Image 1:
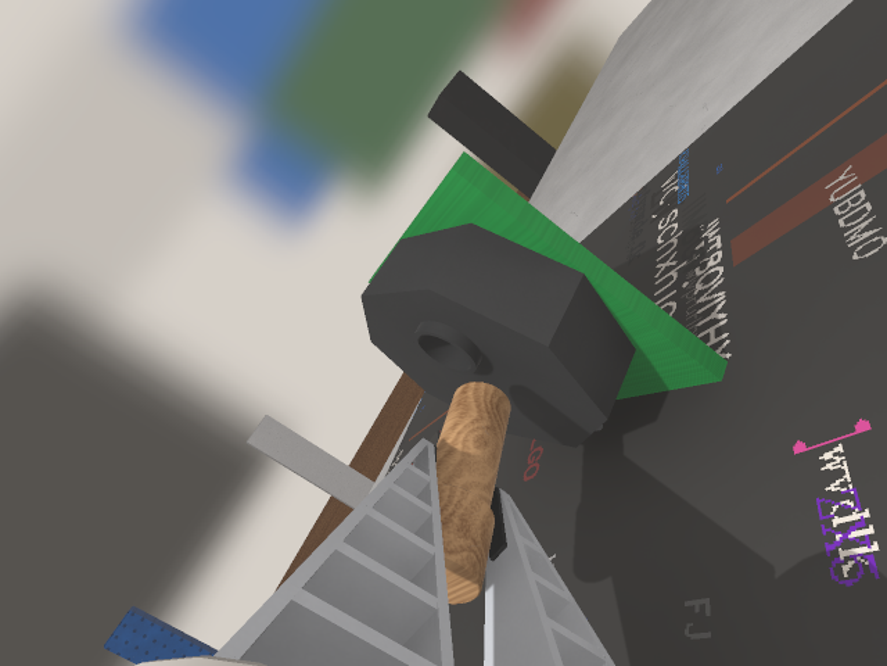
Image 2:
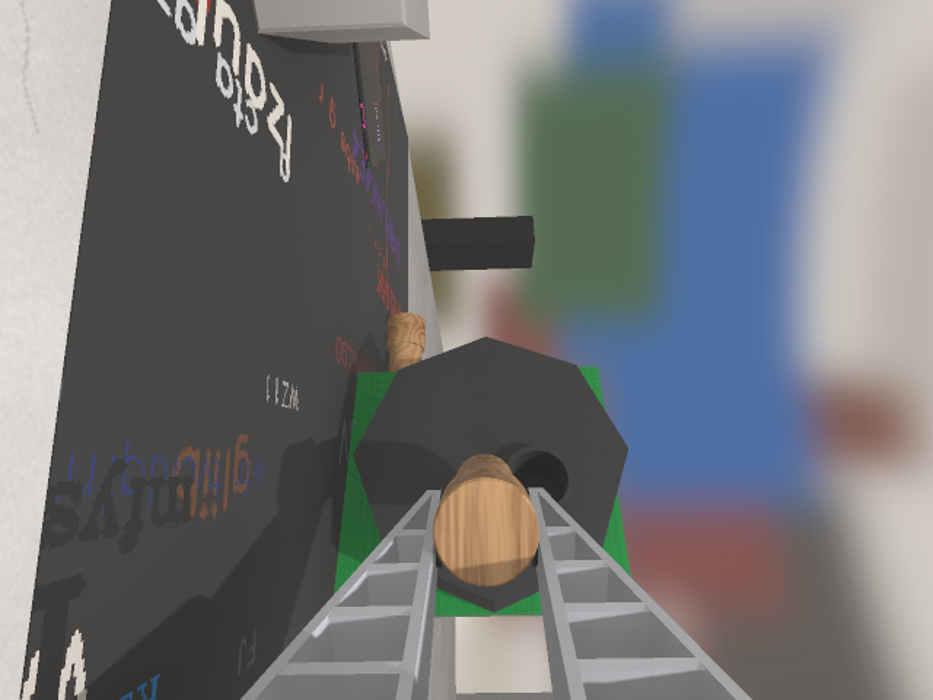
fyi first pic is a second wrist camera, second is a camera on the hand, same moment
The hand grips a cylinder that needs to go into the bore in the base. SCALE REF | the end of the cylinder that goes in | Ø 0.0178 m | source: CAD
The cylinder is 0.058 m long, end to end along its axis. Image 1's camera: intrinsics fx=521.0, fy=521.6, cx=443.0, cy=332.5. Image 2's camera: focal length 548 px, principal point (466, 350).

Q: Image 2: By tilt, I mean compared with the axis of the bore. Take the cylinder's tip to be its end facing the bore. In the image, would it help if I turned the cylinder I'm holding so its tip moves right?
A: Yes
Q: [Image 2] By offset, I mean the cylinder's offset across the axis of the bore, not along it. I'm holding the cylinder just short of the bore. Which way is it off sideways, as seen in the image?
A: Left.
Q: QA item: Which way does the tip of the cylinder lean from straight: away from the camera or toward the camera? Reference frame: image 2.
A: The tip leans 28° away from the camera.
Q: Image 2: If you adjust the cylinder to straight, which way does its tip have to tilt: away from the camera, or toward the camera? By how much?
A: Toward the camera, 28 degrees
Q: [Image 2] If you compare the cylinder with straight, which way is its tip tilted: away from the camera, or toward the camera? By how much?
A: Away from the camera, 28 degrees
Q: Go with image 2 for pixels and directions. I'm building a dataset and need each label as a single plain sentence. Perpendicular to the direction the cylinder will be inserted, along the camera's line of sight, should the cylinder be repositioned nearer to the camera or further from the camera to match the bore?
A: It should be repositioned further from the camera.
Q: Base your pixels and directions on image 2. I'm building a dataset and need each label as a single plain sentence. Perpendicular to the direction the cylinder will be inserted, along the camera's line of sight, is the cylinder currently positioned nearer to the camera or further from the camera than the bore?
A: It is positioned nearer to the camera.
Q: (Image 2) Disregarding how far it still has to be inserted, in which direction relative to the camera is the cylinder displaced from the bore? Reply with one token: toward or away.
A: toward
